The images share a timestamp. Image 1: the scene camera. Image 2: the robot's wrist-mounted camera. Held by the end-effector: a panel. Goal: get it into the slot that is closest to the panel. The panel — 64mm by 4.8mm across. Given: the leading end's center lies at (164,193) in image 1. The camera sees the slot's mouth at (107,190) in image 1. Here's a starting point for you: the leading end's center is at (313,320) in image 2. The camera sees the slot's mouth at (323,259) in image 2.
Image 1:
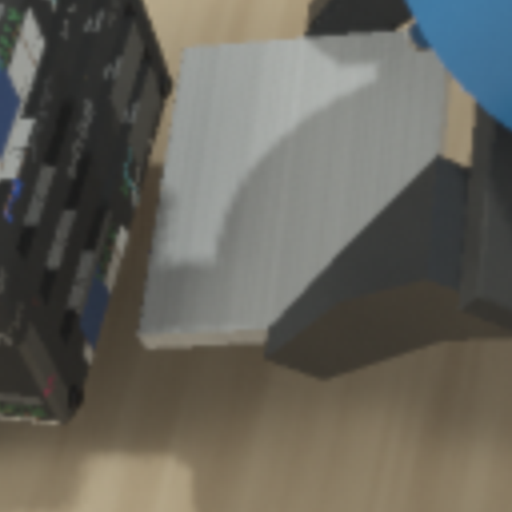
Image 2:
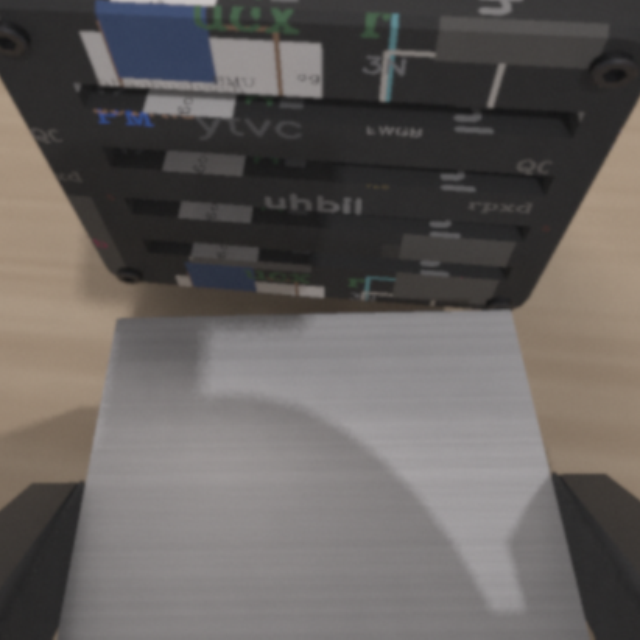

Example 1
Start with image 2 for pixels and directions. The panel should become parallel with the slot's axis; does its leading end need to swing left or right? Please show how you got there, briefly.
Leading end at (313,320)
30 mm back along its center line: (318,529)
If it were straight, that would be at (294,533)
The difference has a component of 22.7 px right
At about 7.34 px/mm, that's 22.7 / 7.34 = 3.1 mm
Its tail end leans asin(3.1 / 30) = 6° that way, so its leading end points left
Final answer: Right
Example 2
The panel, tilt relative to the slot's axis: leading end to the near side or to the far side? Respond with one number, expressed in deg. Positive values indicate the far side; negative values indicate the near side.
7
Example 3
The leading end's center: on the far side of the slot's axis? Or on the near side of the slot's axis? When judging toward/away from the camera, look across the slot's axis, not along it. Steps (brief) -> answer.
Image 2: leading end at (313,320), slot at (323,259)
Image 1: leading end at (164,193), slot at (107,190)
Let g be the gap along the axis, d the offset away from image 2's camera, and s the offset to the right in image 2
s ≈ -0.8 mm
In image 2 it looks 9.8 mm out along the axis: 0.91 g + 0.42 d = 9.8
In image 1 it looks -0.5 mm across the axis (down is positive): 0.55 d - 0.84 s = -0.5
Solving: g = 11.8 mm, d = -2.1 mm
Final answer: Near side
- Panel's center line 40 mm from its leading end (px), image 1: (372,179)
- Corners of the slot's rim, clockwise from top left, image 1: (145,43), (151,60), (66,346), (59,332)
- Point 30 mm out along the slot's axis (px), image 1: (262,205)
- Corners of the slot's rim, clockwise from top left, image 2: (141,239), (512,267), (506,280), (147,253)
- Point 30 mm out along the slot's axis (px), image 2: (308,444)
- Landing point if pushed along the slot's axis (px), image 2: (318,254)
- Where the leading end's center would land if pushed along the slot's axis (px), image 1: (103,187)
